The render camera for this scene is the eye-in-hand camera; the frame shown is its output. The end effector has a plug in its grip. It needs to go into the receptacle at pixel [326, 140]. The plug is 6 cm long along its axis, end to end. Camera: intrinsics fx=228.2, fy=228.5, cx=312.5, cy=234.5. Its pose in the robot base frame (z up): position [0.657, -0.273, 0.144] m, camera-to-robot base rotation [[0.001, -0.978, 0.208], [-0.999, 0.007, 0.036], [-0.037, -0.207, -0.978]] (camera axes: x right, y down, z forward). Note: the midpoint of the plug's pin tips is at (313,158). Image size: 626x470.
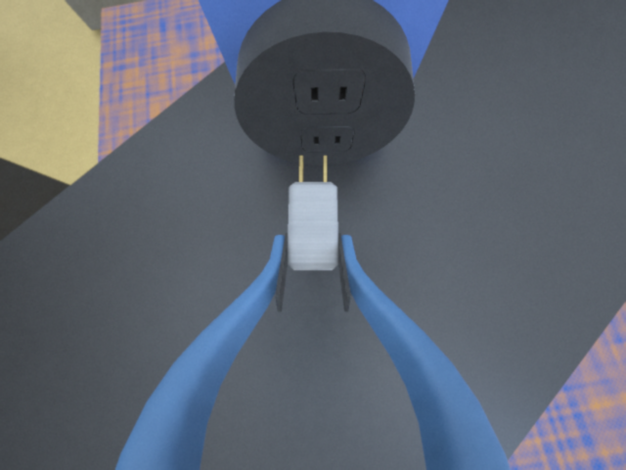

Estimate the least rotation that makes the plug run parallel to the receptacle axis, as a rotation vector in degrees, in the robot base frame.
[0, 0, 0]
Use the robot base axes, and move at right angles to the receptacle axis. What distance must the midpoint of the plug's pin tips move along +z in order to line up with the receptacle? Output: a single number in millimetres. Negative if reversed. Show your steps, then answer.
Move right ≈ 8.0 mm, along [0.00, -1.00, 0.00]
Move to the far side ≈ 9.6 mm, along [0.00, 0.00, -1.00]
z: 8.0 × 0.0 + 9.6 × -1.0 = -9.6 mm
So: -9.6
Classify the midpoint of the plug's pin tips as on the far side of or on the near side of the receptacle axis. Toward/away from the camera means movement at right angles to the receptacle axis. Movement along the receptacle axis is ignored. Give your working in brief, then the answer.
Leading end at (313,158), receptacle at (326,140)
Gap along the axis ≈ 17.2 mm
Pushed straight in, it lands at (313,130)
Its miss has a component of 10.5 px to the near side
Scale that way ≈ 1.09 px/mm
Offset = 10.5 / 1.09 = 9.6 mm
So: Near side
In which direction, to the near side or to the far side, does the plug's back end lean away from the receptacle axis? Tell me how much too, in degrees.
0 degrees
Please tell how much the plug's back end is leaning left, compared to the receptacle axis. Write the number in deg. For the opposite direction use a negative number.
0
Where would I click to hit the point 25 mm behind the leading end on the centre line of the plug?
(313,202)
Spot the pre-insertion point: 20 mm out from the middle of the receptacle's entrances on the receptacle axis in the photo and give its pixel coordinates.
(327,171)
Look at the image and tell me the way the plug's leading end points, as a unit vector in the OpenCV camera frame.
[0.00, -0.98, 0.21]
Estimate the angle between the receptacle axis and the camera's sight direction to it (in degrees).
56
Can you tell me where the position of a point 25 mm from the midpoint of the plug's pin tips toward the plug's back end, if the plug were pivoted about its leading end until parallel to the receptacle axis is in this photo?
(313,202)
